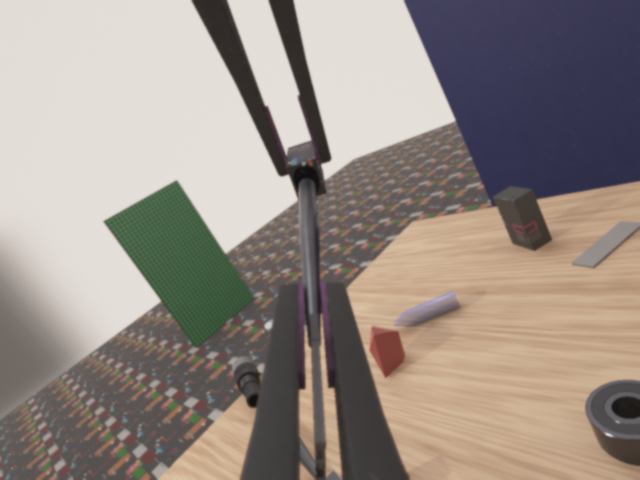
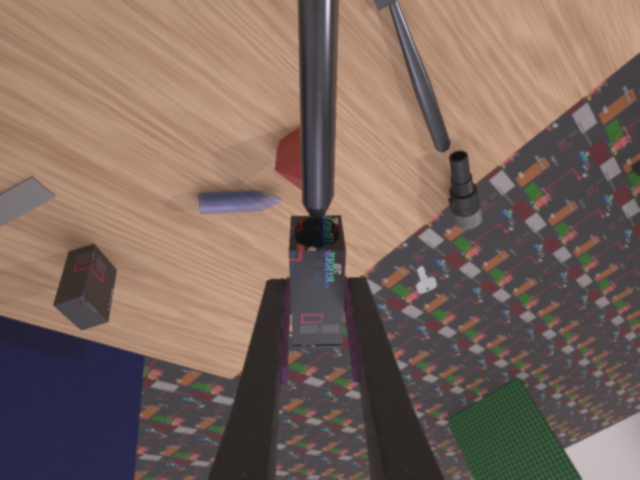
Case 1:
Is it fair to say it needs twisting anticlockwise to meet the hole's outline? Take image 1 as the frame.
Yes
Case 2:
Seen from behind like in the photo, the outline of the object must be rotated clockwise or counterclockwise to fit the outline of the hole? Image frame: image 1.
counterclockwise
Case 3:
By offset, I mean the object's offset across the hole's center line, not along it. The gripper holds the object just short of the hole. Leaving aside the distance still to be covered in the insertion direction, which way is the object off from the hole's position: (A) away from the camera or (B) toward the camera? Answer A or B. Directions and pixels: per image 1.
A
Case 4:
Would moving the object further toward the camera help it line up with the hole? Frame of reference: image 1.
Yes
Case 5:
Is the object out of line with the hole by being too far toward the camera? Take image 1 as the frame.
No
